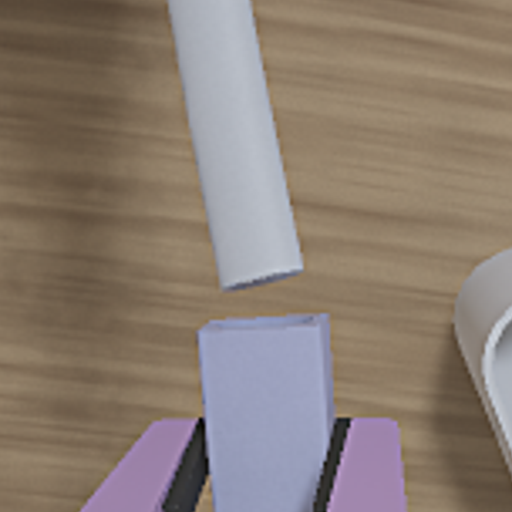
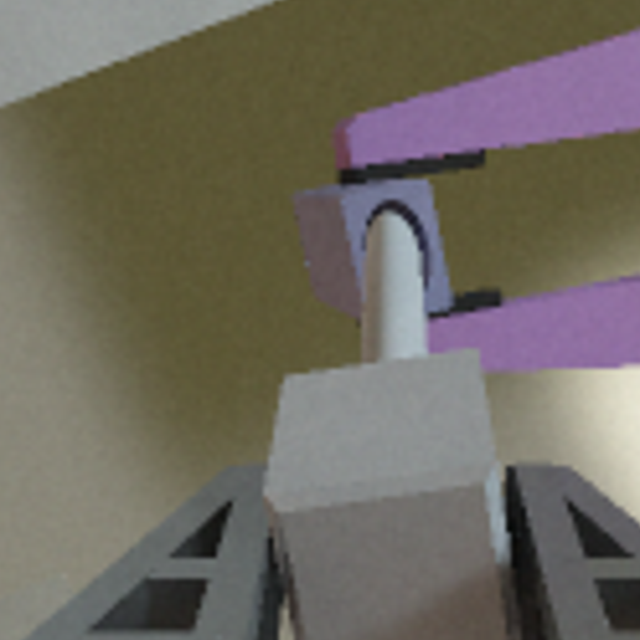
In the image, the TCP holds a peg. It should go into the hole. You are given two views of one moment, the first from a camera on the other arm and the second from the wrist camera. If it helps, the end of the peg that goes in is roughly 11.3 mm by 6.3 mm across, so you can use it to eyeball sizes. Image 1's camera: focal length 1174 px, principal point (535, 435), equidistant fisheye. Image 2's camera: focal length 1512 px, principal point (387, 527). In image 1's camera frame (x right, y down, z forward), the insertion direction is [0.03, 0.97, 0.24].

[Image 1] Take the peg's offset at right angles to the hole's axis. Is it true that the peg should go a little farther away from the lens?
No
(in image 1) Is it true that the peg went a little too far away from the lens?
Yes
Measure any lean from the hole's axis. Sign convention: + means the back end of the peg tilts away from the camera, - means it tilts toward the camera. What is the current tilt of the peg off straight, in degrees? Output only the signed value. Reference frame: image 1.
+15.2
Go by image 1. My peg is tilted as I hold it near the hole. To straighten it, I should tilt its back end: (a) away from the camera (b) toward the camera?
b
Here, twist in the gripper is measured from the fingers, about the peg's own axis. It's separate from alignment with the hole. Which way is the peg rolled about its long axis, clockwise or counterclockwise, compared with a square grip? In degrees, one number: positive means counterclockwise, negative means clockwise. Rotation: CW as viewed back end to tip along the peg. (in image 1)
+9.1
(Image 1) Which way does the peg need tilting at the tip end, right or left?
Left
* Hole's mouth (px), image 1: (264, 322)
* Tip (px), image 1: (262, 281)
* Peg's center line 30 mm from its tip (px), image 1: (220, 67)
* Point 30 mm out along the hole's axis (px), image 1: (251, 89)
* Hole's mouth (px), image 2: (397, 253)
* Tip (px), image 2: (393, 259)
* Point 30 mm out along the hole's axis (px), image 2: (457, 266)
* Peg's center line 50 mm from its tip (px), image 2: (395, 418)
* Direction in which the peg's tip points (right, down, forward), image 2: [0.00, -0.44, 0.90]
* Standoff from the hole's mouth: 5.2 mm
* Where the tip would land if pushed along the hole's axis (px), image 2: (384, 256)
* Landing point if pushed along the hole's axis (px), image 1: (265, 320)
